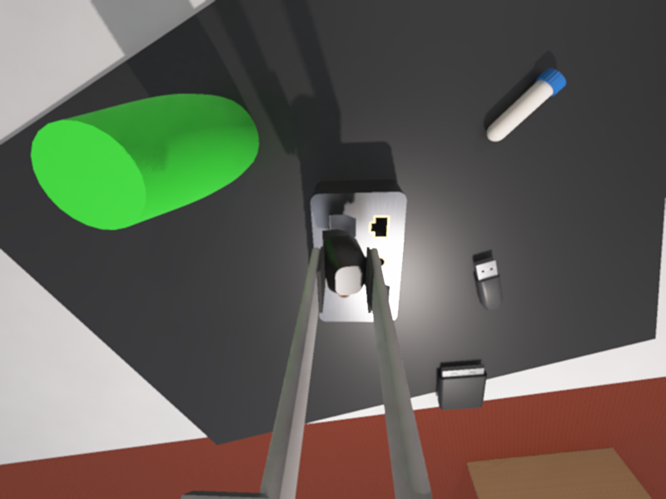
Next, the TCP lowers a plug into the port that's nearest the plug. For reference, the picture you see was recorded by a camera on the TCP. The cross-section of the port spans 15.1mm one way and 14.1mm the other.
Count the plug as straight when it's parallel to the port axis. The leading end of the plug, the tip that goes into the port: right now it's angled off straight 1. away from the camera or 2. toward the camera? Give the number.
2
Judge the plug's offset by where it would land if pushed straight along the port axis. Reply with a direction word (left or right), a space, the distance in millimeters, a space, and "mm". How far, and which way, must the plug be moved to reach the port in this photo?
right 3.4 mm
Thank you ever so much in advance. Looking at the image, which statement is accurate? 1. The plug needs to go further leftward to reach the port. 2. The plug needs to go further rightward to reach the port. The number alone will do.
2
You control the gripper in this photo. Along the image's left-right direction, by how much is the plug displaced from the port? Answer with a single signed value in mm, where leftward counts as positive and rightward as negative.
+3.4 mm
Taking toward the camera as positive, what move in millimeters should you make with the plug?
2.6 mm
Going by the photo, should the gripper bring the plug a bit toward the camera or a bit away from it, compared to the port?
A bit toward the camera, 2.6 mm.
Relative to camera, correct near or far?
Near
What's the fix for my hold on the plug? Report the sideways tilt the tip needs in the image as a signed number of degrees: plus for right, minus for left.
12°
